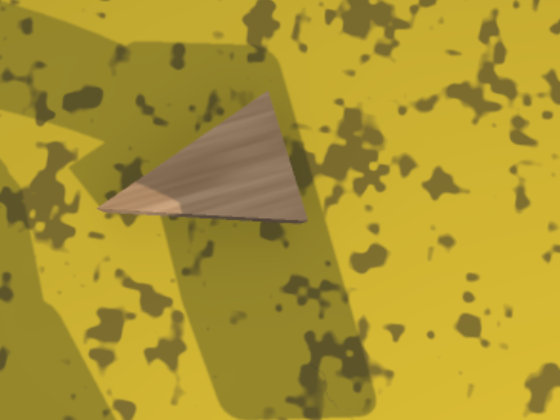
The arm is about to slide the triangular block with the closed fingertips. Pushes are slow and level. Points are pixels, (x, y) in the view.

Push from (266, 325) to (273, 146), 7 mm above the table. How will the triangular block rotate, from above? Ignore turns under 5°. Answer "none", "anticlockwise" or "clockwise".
anticlockwise
